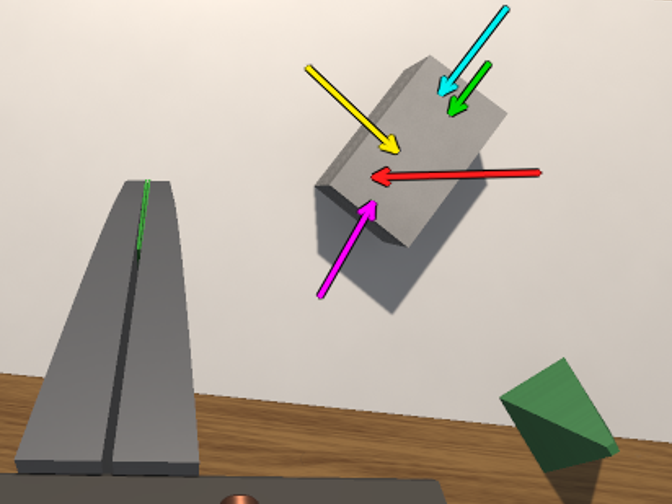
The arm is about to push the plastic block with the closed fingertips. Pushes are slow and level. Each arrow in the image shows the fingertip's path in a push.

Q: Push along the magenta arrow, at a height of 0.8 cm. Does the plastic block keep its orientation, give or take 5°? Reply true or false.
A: true
